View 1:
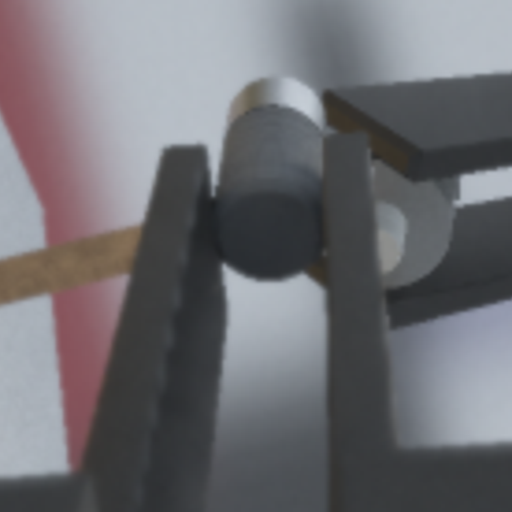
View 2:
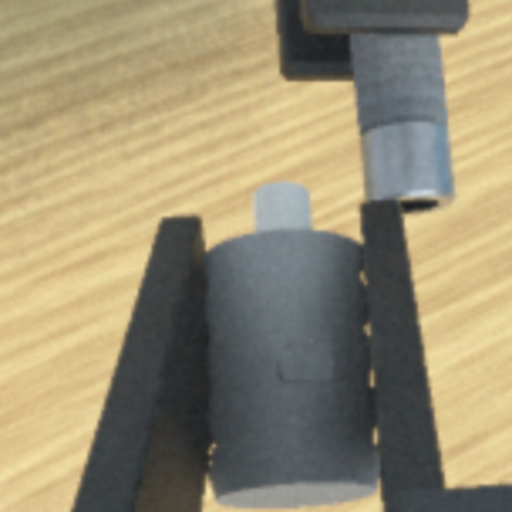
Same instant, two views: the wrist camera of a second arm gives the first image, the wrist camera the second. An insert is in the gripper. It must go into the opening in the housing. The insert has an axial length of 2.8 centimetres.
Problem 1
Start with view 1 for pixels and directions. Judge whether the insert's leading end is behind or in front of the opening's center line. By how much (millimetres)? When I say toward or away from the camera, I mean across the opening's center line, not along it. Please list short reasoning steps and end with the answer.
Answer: View 1: tip at (375, 251), opening at (276, 121)
View 2: tip at (281, 193), opening at (411, 206)
Let g be the gap along the axis, d the offset away from view 1's camera, and s the offset to the right in view 1
s ≈ 9.7 mm
In view 1 it looks -12.7 mm out along the axis: 0.38 g - 0.92 d + 0.09 s = -12.7
In view 2 it looks -2.5 mm out along the axis: 0.97 g - 0.06 d - 0.22 s = -2.5
Solving: g = 0.5 mm, d = 15.0 mm
Answer: 15.0 mm behind
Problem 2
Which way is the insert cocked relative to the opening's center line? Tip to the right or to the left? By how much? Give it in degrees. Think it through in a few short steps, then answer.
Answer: Tip at (375, 251)
20 mm back along its center line: (392, 178)
If it were straight, that would be at (368, 171)
The difference has a component of 24.7 px to the right
At about 8.48 px/mm, that's 24.7 / 8.48 = 2.9 mm
Its rear end leans asin(2.9 / 20) = 8° that way, so its tip points to the left
Answer: 8° left
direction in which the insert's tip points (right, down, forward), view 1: [-0.11, 0.42, -0.90]
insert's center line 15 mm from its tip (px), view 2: (289, 346)
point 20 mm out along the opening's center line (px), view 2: (429, 397)
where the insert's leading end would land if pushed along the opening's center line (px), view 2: (280, 187)
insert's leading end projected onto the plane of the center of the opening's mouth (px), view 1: (375, 254)
